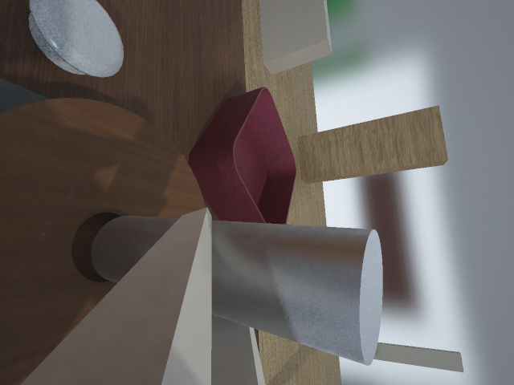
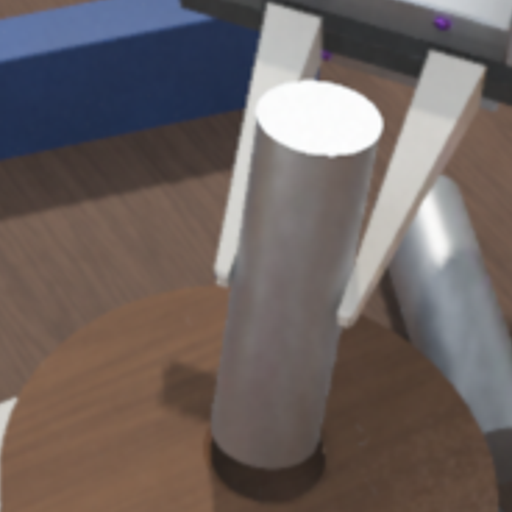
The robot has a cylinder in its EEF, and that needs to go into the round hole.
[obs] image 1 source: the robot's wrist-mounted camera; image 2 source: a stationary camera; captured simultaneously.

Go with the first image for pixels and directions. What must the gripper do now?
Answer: Tilt the cylinder's tail end 7 degrees toward the top of the picture and 7 degrees further from the camera, pivoting on its tip. Move the cylinder 1.3 mm toward the top of the picture and 1.5 mm nearer to the camera. Then push it straight in.
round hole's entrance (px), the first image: (109, 246)
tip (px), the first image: (126, 248)
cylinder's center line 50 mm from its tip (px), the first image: (199, 261)
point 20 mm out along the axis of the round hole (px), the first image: (137, 244)
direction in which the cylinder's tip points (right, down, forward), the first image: [-0.83, 0.01, 0.56]
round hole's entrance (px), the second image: (268, 451)
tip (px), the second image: (264, 429)
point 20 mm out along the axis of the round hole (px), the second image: (274, 410)
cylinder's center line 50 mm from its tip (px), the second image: (287, 297)
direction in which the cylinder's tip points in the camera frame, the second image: [-0.08, 0.77, 0.63]
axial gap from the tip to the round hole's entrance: 10.2 mm
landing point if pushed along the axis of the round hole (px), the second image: (261, 450)
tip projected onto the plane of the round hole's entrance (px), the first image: (112, 248)

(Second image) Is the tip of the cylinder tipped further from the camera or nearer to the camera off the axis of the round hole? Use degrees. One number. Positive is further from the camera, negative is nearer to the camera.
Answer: -10

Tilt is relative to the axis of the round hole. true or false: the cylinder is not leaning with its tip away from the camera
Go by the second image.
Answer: true
